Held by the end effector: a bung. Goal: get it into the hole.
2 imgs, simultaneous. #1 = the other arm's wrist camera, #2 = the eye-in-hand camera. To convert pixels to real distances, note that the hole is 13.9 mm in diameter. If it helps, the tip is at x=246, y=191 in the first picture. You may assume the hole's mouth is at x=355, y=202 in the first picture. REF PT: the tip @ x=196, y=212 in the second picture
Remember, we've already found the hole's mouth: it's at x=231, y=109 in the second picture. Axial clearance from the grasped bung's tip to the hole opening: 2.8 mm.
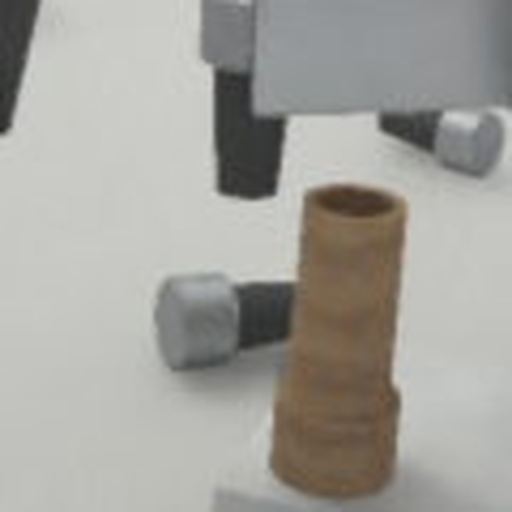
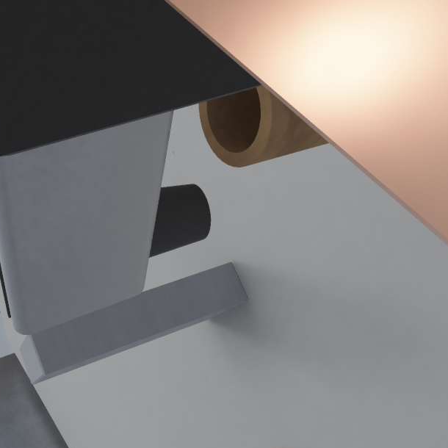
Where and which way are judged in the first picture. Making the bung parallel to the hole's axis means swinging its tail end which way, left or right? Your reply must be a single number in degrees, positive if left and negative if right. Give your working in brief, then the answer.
Tip at x=246, y=191
10 mm back along its center line: x=249, y=134
If it were straight, that would be at x=251, y=135
The difference has a component of 1.9 px left
At about 5.79 px/mm, that's 1.9 / 5.79 = 0.3 mm
Its tail end leans asin(0.3 / 10) = 2° that way, so its tip points right
=> -2

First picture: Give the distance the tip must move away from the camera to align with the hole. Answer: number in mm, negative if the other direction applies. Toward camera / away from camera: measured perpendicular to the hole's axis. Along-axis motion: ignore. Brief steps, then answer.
The first picture: tip at x=246, y=191, hole at x=355, y=202
The second picture: tip at x=196, y=212, hole at x=231, y=109
Let g be the gap along the axis, d the offset away from the first picture's camera, and s the offset to the right in the first picture
s ≈ -19.1 mm
In the first picture it looks 0.1 mm out along the axis: 0.94 g + 0.35 d + 0.01 s = 0.1
In the second picture it looks 16.7 mm across the axis (down is positive): -0.8 d - 0.6 s = 16.7
Solving: g = 2.7 mm, d = -6.5 mm
=> +6.5

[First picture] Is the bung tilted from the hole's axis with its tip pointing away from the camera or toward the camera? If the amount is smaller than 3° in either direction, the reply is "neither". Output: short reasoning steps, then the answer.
If it were straight, the bung would be seen about 70° from end-on
It's seen about 75° from end-on
Its tail end leans 75 - 70 = 5° away from the camera, so its tip points toward the camera
=> Toward
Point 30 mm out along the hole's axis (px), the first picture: x=370, y=38
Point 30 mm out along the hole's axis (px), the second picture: x=60, y=150
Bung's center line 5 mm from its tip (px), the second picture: x=172, y=217
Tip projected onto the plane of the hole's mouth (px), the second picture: x=208, y=208
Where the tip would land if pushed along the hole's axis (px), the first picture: x=245, y=206
